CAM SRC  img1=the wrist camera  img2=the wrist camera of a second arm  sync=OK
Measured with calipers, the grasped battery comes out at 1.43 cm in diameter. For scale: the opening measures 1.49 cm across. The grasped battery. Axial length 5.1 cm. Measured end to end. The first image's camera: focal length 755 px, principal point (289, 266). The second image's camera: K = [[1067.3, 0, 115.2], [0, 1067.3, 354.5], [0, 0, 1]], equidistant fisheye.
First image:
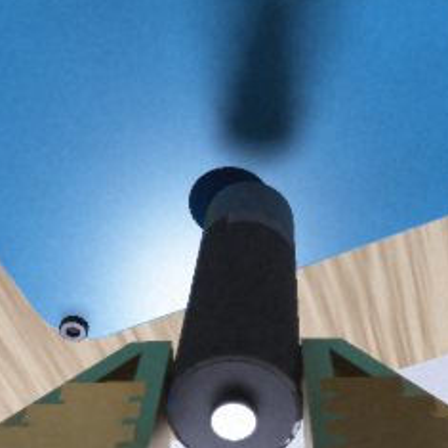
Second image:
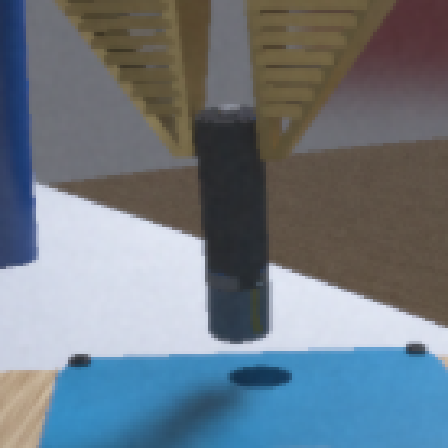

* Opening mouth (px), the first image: (230, 204)
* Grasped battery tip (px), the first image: (249, 222)
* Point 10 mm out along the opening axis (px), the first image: (228, 234)
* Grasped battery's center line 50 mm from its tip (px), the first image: (234, 413)
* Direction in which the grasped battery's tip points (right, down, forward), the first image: [-0.02, -0.45, 0.89]
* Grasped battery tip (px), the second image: (239, 330)
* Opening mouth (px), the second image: (260, 376)
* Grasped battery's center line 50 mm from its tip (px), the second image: (229, 113)
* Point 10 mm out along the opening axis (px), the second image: (260, 335)
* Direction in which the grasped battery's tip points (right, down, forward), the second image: [0.09, 0.88, 0.46]
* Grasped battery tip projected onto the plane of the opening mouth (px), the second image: (240, 380)
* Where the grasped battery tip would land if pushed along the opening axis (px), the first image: (250, 185)
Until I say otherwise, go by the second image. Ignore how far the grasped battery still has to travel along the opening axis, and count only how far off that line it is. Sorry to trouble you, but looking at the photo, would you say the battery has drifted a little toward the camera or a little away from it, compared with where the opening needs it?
toward
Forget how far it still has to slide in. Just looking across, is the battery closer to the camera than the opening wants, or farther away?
closer
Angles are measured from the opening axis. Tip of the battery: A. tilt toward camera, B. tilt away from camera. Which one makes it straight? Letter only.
A
